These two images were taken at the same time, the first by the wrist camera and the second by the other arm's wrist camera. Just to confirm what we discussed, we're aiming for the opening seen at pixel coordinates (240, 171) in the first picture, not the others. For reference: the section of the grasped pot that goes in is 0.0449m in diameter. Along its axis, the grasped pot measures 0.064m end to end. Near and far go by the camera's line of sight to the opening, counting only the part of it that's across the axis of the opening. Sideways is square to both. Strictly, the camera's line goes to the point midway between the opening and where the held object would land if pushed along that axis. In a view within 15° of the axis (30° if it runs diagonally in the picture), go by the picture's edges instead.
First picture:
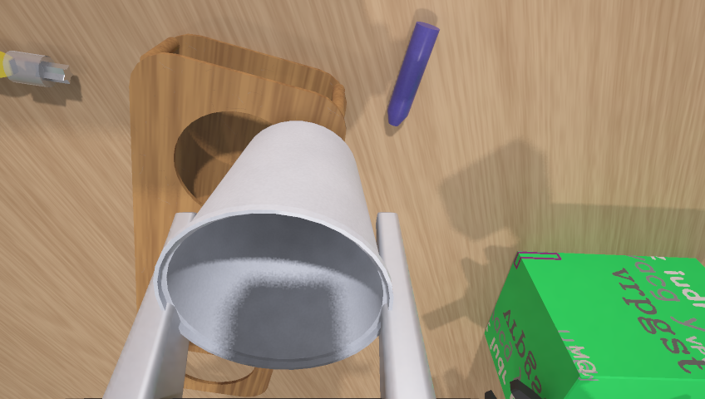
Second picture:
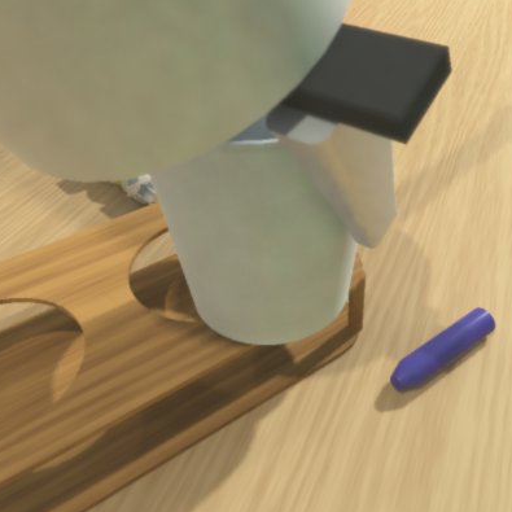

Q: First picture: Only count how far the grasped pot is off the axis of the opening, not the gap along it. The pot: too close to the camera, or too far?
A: Too close
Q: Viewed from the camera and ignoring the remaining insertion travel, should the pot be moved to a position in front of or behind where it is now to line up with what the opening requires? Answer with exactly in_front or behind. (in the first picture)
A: behind
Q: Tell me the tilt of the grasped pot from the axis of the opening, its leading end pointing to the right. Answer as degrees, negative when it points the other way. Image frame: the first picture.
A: 0
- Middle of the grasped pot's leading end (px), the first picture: [300, 173]
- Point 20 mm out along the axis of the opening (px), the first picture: [227, 201]
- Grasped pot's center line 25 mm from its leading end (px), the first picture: [292, 212]
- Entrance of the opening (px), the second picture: [211, 262]
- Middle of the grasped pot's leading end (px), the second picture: [271, 286]
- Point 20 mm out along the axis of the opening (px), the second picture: [203, 210]
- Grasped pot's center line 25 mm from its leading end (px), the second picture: [266, 216]
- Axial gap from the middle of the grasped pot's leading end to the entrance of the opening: 0.2 cm
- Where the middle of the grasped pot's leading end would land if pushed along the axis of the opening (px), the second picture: [271, 292]
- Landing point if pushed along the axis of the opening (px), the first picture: [300, 170]
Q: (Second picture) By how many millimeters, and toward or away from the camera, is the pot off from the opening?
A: 17 mm toward the camera.
